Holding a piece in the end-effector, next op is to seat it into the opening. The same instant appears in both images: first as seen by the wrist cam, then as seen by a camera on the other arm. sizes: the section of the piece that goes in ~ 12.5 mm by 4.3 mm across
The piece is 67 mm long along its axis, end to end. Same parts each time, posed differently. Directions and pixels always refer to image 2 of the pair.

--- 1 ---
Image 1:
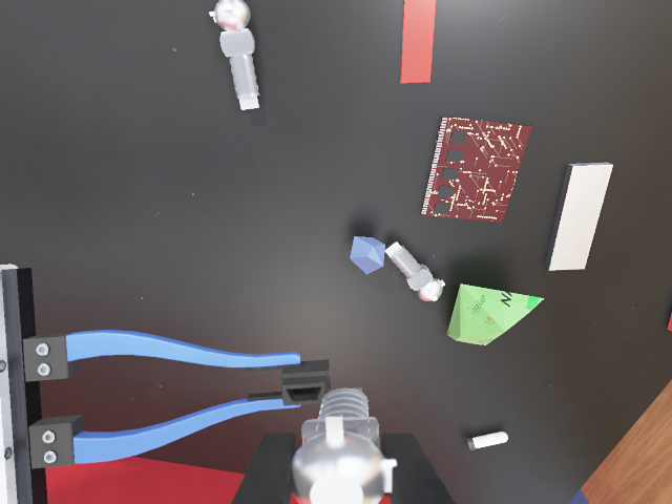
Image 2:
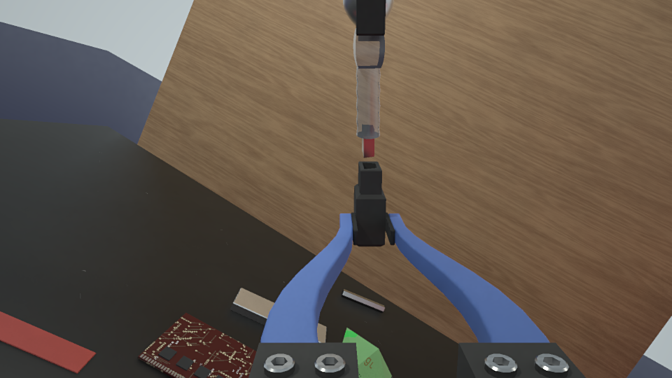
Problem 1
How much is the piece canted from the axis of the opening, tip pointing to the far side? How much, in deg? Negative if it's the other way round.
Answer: 4

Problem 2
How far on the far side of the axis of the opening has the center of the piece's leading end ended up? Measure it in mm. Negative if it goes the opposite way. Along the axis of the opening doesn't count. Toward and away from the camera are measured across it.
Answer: 15.3

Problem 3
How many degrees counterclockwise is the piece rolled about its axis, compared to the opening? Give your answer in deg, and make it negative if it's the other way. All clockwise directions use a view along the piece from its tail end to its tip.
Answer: 0

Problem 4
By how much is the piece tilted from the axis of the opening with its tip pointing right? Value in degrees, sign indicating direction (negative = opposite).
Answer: 1

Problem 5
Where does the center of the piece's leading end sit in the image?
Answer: (368, 154)

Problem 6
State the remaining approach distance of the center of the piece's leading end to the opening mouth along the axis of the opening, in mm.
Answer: 1.5 mm

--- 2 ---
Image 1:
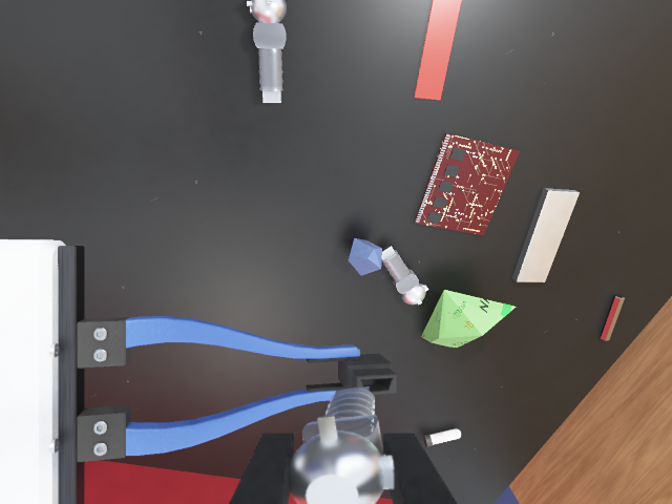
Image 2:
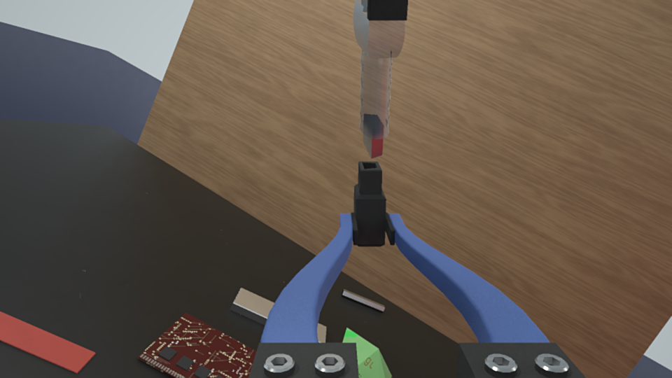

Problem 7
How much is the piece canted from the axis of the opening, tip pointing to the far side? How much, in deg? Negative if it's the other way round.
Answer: 18

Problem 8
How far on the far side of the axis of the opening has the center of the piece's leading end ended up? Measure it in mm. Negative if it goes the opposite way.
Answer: -11.1

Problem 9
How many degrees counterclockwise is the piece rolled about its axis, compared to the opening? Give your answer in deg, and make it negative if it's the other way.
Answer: 10

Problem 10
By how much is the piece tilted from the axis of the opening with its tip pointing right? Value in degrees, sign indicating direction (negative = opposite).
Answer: -1

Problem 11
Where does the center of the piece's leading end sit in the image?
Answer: (373, 150)

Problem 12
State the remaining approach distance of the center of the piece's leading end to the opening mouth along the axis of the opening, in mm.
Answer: 7.6 mm

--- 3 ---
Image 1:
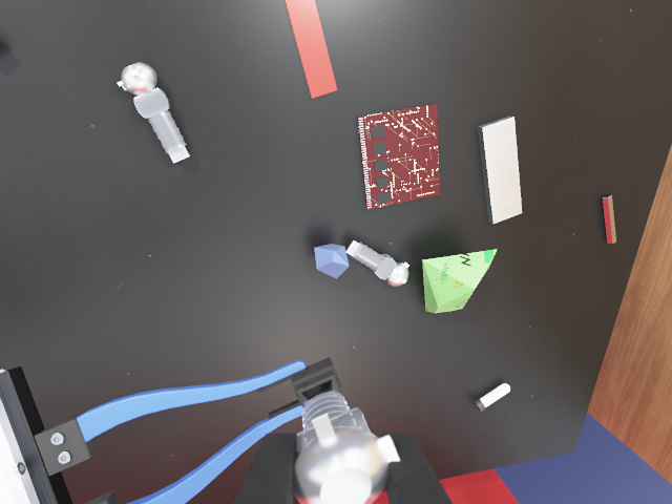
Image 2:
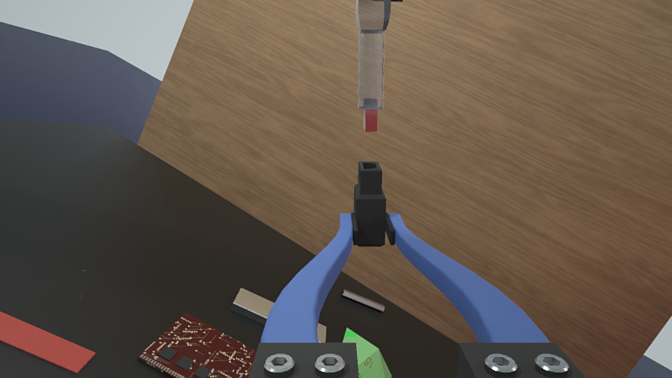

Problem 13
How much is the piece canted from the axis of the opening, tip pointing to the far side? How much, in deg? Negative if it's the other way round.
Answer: 0

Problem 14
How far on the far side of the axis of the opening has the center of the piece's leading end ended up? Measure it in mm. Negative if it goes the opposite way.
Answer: 0.2

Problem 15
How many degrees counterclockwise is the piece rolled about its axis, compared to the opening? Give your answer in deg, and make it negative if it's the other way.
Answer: 0

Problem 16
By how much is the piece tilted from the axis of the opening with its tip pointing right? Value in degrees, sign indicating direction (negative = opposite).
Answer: 0

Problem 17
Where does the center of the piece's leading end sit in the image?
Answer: (370, 130)

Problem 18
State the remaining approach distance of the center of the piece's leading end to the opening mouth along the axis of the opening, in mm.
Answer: 13.1 mm
